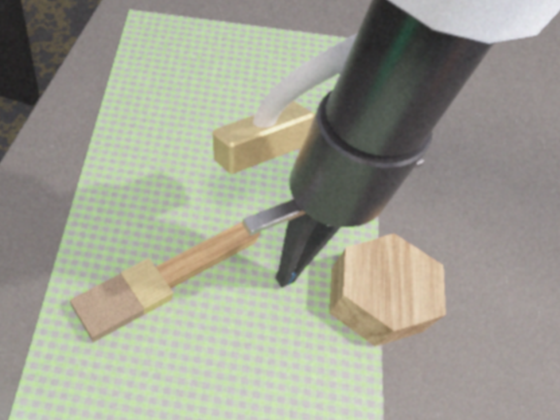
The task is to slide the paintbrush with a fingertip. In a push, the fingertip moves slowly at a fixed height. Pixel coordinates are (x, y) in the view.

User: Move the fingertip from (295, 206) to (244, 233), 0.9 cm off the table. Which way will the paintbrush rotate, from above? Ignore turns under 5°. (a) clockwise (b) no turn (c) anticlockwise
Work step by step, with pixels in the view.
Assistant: In the view, it goes mostly left.
The center of mass is at (160, 279).
The push's line passes through the center of mass.
Pushing left, through the center of mass, slides it with almost no turn.
Answer: b
